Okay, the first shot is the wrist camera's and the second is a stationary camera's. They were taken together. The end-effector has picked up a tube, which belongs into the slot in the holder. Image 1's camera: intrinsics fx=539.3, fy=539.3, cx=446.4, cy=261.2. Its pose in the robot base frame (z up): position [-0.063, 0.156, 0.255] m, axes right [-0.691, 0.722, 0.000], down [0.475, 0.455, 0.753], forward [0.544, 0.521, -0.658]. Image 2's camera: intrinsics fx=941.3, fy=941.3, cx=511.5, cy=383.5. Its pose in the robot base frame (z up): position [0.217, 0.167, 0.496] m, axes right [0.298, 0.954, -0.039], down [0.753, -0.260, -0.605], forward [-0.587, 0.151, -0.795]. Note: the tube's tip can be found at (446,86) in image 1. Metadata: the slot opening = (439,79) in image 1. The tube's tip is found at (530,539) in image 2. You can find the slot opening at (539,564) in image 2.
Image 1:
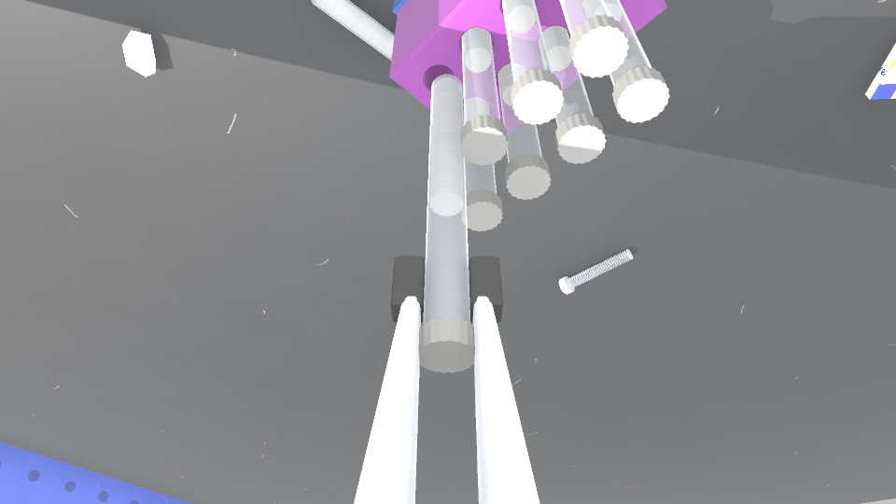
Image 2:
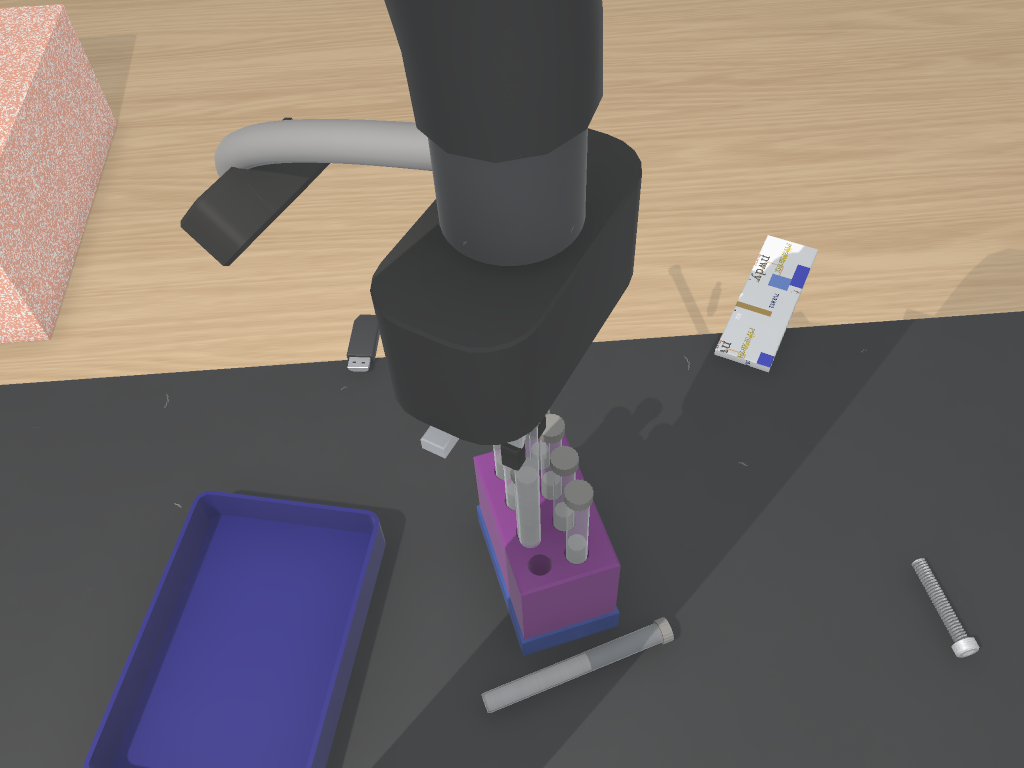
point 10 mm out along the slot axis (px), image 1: (439,94)
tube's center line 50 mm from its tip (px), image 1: (446,183)
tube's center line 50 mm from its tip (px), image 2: (527,485)
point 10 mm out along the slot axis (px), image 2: (539,554)
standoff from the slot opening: 15.7 mm
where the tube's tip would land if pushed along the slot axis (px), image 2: (531,554)
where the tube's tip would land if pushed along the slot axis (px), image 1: (446,63)

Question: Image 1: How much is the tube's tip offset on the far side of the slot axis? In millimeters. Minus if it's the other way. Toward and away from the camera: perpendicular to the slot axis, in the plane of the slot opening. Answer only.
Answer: -6.5

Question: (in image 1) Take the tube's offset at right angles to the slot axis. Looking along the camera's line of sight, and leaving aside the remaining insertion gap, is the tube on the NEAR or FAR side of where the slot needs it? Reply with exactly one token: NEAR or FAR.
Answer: NEAR

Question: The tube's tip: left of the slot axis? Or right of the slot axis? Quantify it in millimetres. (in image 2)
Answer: left, 4.2 mm
